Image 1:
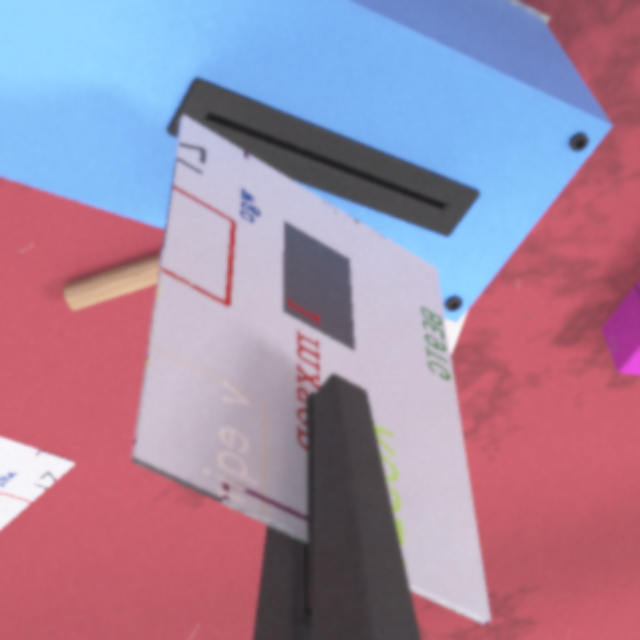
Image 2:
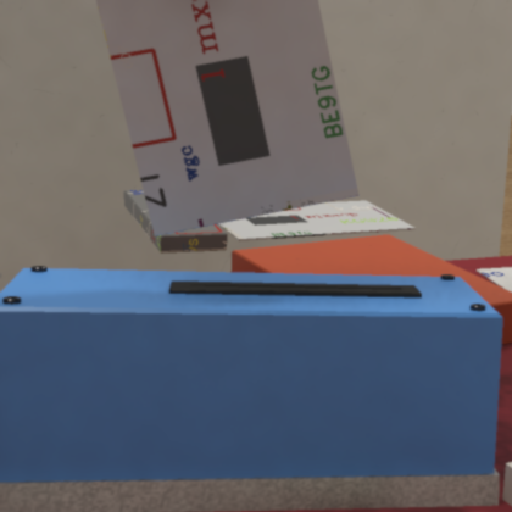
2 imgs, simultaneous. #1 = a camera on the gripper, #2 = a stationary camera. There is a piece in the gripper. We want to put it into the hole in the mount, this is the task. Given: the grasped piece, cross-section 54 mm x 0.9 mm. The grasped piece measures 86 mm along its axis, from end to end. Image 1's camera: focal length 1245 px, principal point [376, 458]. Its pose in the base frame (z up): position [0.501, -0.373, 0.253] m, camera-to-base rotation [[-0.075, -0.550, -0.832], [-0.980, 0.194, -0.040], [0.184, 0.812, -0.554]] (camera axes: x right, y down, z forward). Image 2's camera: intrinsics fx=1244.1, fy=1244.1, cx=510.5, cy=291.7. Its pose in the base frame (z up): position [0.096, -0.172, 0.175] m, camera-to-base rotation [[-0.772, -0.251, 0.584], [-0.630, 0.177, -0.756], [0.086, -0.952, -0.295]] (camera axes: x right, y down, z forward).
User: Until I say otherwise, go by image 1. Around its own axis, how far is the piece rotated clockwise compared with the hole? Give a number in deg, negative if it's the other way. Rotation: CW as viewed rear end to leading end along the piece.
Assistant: 4
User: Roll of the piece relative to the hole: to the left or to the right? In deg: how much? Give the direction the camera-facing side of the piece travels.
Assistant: 4 degrees right
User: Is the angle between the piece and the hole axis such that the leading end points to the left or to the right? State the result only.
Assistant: right
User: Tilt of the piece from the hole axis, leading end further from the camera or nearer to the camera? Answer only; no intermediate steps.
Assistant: further
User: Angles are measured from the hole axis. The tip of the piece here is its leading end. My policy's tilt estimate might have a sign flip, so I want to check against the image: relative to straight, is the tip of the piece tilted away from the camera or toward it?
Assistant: The tip is tilted away from the camera.
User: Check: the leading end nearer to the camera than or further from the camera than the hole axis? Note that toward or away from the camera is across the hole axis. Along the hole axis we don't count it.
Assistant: nearer
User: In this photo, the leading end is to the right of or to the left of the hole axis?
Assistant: left
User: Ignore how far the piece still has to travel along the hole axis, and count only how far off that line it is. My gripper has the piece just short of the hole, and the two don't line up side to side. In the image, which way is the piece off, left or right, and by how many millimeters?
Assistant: Left, 5.1 mm
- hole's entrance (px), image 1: [334, 166]
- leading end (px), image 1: [315, 196]
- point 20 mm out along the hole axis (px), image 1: [359, 231]
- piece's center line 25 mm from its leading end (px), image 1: [317, 276]
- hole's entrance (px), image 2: [297, 286]
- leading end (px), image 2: [257, 215]
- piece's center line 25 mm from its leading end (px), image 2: [236, 121]
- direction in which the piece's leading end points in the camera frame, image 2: [0.18, 0.96, 0.23]
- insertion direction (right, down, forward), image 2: [-0.06, 0.98, 0.17]
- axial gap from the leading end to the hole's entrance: 18.4 mm
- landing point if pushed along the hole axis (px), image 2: [256, 284]
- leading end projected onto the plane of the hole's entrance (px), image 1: [293, 137]
